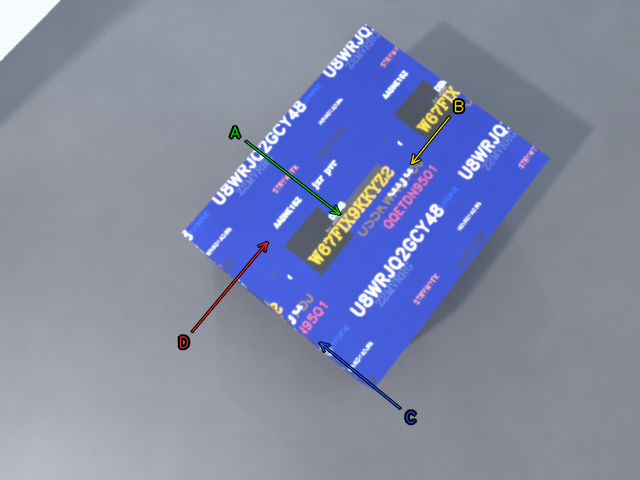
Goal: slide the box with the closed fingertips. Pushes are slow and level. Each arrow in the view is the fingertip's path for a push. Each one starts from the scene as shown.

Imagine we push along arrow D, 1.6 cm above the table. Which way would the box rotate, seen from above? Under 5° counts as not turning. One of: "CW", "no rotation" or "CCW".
CW

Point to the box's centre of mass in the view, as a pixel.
[361, 216]

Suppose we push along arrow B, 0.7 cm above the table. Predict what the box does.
It slides along with almost no turn.
